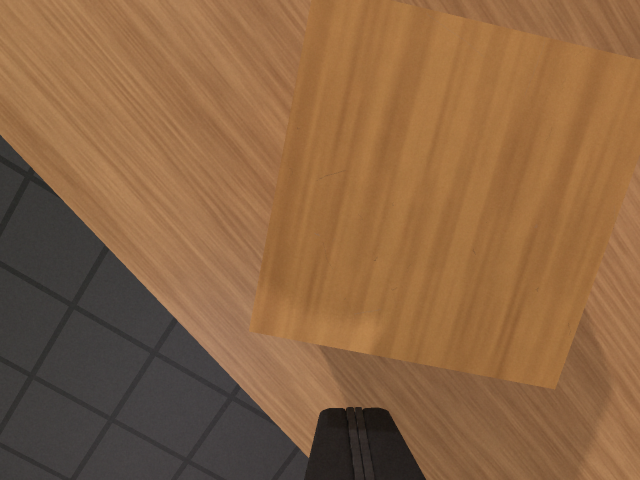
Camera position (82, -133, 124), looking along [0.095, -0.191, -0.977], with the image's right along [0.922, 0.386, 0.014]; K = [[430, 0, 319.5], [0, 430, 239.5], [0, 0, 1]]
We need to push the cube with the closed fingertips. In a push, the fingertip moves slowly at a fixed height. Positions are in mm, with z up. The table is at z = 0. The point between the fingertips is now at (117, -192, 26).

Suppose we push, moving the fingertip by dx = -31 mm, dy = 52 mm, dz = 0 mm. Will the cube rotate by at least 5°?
Yes

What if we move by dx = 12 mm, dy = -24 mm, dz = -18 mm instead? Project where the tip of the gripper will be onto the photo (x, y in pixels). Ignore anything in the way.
(351, 455)

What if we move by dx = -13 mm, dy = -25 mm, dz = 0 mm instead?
(270, 475)
